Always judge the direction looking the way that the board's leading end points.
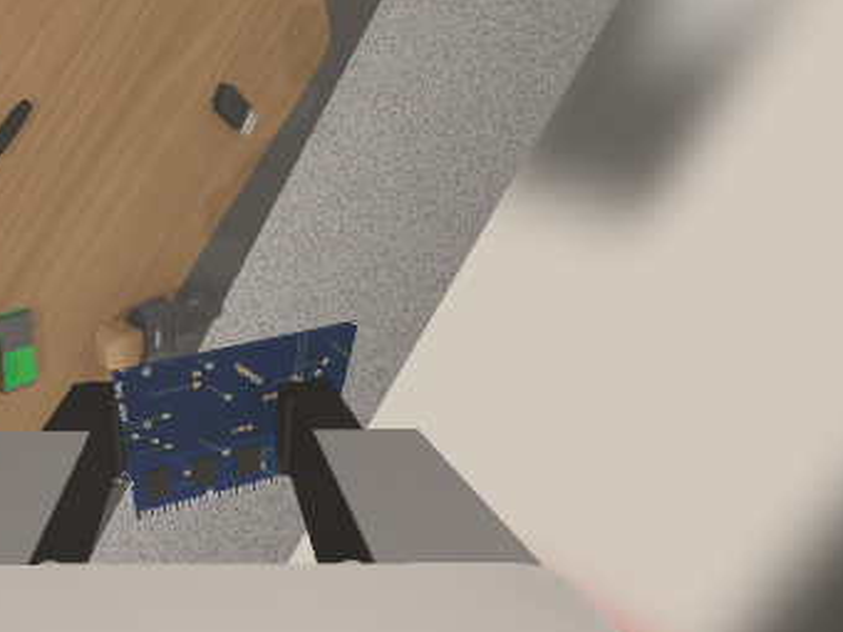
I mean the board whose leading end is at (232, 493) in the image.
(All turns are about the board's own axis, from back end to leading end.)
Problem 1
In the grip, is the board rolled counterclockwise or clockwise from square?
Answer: Counterclockwise
